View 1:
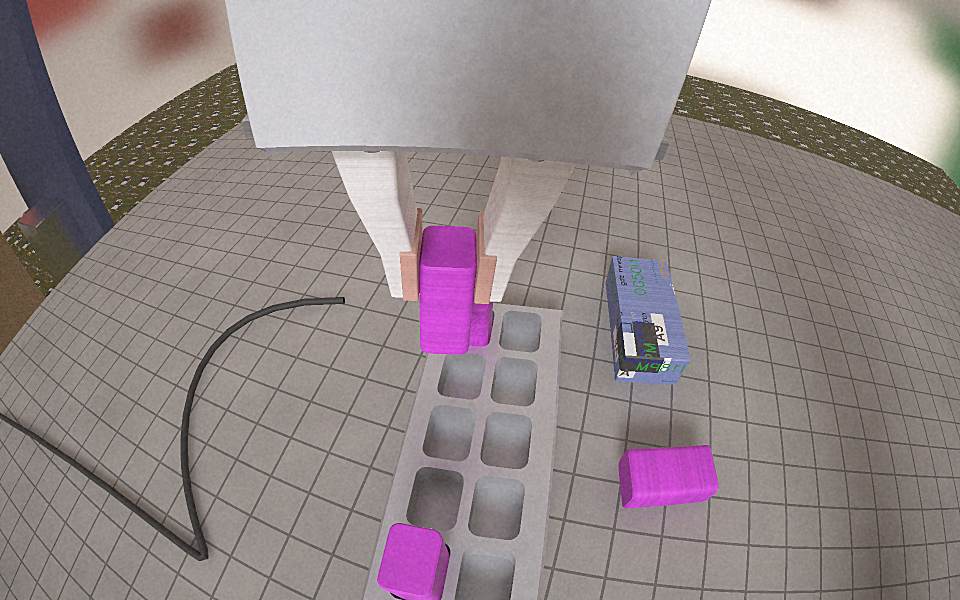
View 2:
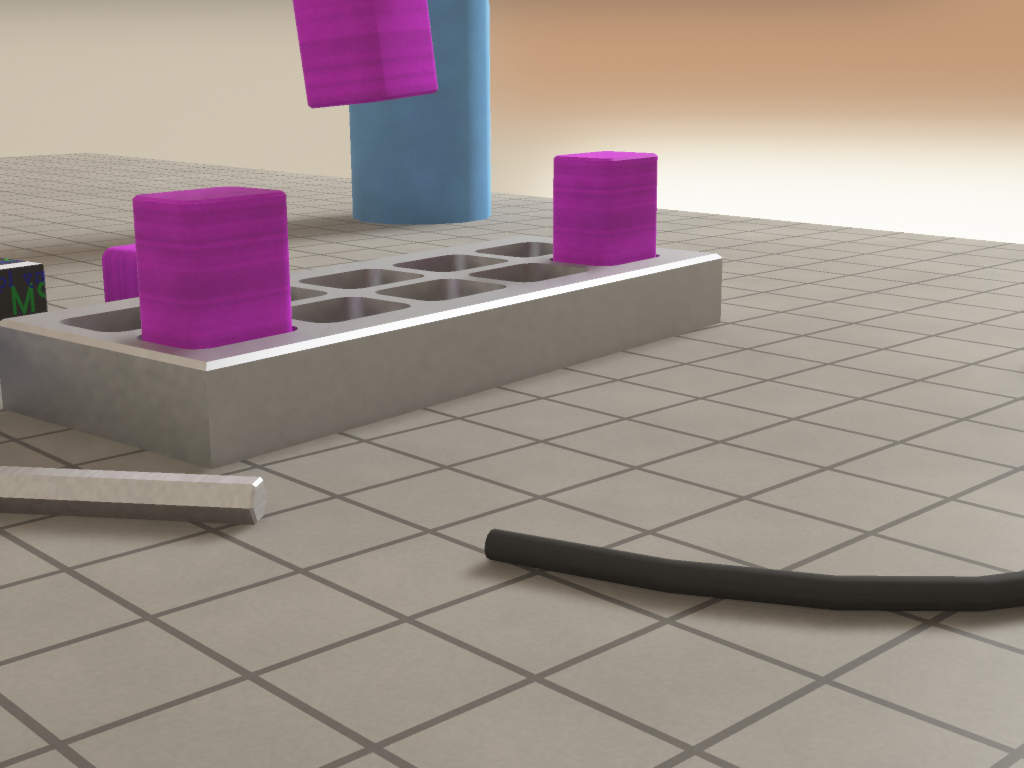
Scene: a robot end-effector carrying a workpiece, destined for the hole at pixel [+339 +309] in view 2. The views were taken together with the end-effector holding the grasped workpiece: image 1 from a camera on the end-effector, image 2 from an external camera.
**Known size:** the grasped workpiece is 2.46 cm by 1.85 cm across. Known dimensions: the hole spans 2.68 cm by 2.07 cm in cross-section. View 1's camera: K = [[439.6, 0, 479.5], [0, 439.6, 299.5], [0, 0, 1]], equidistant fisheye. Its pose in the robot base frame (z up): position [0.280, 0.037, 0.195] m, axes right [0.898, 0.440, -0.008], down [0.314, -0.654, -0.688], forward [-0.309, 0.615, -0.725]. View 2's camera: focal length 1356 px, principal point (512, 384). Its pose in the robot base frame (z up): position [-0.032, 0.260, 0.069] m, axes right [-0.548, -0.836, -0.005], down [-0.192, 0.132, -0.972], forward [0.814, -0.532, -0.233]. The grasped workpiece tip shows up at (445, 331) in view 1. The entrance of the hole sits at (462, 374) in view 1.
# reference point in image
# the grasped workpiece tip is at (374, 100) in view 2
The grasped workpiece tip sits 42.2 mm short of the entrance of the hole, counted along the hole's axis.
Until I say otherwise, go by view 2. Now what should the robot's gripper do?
Tilt the workpiece's upper end 6 degrees to the right, pivoting on its tip. Turn it 10 degrees clockwise, as seen from its upper end. Shift the workpiece 8.6 mm to the left and 3.1 mm nearer to the camera. Then slide it straight in.
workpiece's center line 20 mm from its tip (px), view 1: (446, 294)
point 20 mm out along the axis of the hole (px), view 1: (460, 349)
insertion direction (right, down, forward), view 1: [0.01, 0.69, 0.73]
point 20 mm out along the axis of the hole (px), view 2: (335, 212)
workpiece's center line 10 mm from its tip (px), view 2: (367, 50)
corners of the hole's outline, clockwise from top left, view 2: (256, 312), (351, 295), (420, 305), (325, 324)
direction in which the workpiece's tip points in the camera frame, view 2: [0.11, 0.97, 0.23]
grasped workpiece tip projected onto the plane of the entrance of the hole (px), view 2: (380, 305)
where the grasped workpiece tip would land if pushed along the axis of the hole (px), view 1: (451, 387)

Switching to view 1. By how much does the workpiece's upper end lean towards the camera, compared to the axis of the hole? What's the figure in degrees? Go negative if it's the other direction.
-3
